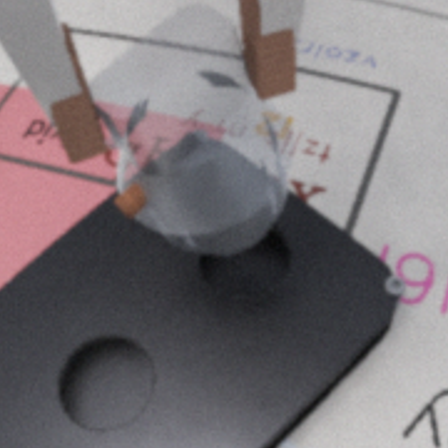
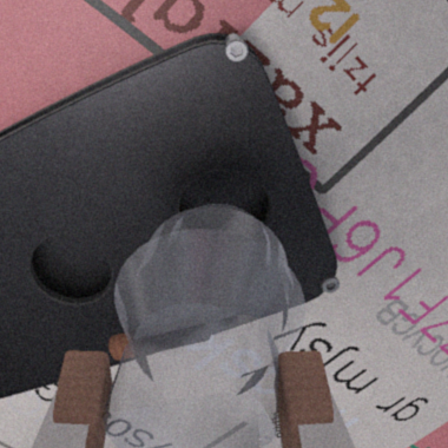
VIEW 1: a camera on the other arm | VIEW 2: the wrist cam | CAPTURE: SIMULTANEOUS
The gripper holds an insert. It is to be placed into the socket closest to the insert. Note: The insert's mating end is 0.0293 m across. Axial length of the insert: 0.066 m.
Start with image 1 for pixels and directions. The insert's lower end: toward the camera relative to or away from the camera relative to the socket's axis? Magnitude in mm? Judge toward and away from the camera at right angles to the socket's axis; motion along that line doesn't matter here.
Away, 1.3 mm
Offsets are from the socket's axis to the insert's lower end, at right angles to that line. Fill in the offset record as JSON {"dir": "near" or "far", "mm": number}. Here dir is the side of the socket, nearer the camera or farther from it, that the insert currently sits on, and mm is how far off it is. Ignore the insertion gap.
{"dir": "far", "mm": 1.3}
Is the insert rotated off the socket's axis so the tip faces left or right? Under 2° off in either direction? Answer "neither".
Right
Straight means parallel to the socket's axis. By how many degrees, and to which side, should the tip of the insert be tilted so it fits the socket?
8° to the left
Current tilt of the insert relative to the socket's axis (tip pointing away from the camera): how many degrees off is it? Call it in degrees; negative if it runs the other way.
2
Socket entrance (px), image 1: (243, 255)
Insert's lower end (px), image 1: (227, 213)
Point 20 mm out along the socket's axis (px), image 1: (238, 220)
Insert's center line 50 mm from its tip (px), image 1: (180, 103)
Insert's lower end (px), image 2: (220, 246)
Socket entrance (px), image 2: (224, 212)
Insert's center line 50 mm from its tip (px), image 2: (196, 373)
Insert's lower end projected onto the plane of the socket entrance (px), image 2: (217, 207)
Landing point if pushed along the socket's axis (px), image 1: (235, 253)
